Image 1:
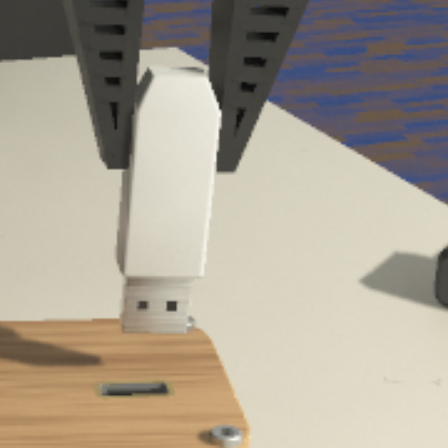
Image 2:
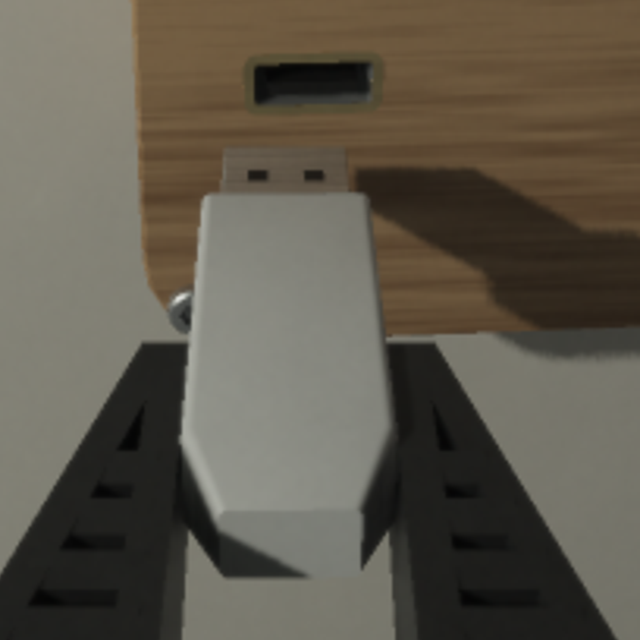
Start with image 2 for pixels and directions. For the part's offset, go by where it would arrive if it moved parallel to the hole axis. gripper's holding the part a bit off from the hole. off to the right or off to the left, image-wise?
to the left
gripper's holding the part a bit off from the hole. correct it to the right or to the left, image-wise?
to the right
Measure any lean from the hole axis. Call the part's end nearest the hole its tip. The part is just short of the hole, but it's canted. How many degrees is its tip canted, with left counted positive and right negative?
-3°
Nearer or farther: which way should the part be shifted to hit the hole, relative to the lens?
Nearer
